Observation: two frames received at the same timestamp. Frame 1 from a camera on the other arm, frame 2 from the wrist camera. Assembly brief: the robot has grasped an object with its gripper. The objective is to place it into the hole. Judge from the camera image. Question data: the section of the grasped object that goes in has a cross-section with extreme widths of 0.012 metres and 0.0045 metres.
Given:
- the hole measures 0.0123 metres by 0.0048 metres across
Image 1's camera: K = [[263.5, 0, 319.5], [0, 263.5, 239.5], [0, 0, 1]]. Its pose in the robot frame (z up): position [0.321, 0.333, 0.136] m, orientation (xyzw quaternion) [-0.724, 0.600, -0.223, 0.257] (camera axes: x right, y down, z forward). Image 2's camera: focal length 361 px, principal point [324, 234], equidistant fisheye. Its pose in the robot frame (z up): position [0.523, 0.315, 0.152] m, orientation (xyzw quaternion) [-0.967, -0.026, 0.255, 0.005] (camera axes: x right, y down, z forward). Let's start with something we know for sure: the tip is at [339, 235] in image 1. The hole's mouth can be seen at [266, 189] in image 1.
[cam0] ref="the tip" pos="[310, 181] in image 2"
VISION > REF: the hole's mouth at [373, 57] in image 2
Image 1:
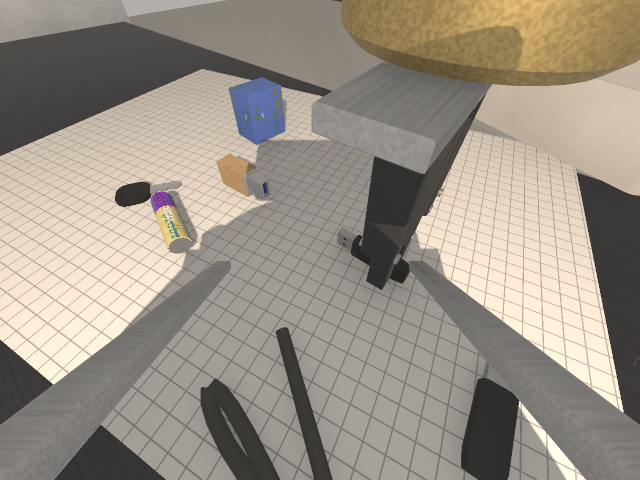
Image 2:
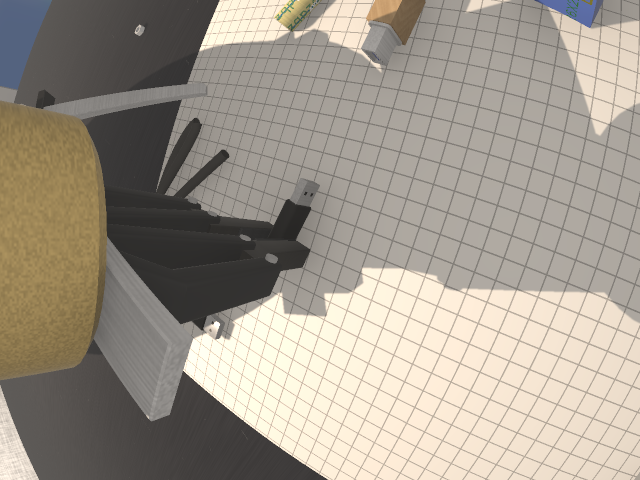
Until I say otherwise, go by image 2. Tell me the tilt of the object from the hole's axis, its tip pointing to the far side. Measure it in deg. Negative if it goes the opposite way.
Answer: -2
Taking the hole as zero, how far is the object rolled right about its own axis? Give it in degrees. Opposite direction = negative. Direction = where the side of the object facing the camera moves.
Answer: 0
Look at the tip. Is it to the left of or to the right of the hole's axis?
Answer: left
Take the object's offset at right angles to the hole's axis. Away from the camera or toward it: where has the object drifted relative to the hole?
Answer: Away from it
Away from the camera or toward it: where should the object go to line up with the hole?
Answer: Toward it
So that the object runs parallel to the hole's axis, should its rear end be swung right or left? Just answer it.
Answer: right
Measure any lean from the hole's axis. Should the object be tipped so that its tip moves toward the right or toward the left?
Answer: Its tip should move toward the left.
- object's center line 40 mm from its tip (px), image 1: [395, 268]
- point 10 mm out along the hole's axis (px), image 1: [276, 194]
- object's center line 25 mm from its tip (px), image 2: [287, 226]
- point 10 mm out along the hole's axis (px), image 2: [365, 75]
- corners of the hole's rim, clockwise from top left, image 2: [364, 50], [373, 52], [383, 64], [374, 61]
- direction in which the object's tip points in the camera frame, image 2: [0.46, -0.86, -0.23]
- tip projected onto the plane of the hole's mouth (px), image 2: [368, 57]
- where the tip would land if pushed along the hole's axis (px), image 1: [262, 194]
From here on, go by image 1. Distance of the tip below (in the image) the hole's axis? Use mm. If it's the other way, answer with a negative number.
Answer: 4.5
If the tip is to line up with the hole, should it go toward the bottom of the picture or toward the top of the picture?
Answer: up
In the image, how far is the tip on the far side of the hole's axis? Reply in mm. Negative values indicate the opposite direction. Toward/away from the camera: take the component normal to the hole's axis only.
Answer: -0.6
